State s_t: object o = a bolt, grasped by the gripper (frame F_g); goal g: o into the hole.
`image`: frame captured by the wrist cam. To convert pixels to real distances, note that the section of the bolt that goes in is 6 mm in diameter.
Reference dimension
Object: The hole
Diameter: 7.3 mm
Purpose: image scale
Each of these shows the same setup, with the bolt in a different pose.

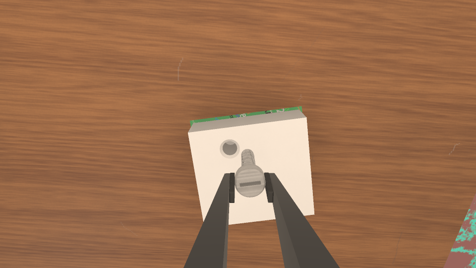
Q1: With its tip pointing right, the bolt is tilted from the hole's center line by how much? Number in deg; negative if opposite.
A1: 0
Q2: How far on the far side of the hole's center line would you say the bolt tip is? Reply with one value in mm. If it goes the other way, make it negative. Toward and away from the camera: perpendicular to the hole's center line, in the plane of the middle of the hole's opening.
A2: 0
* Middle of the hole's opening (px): (229, 149)

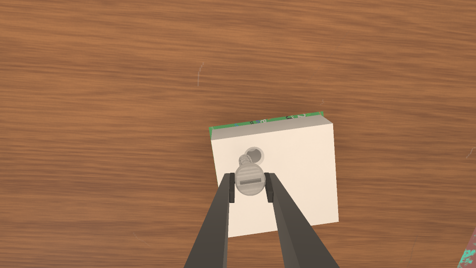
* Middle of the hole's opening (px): (254, 156)

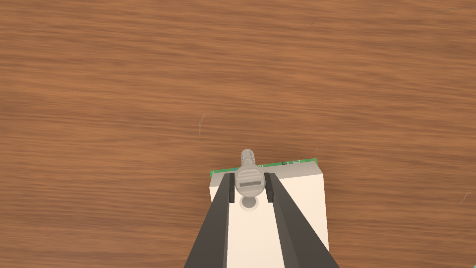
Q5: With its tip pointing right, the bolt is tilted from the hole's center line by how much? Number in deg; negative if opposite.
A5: -1
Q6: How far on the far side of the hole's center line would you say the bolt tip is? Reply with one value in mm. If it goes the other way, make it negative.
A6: -29
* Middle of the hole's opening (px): (249, 202)

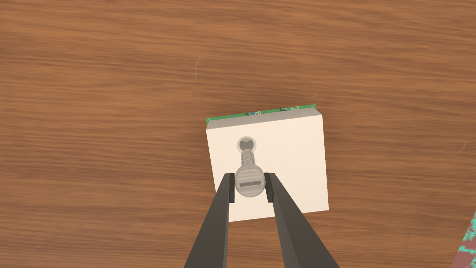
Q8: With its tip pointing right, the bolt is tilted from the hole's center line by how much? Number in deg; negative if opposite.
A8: 0
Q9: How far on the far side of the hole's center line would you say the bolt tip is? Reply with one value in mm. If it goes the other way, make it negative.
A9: 0
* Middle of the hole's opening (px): (246, 145)
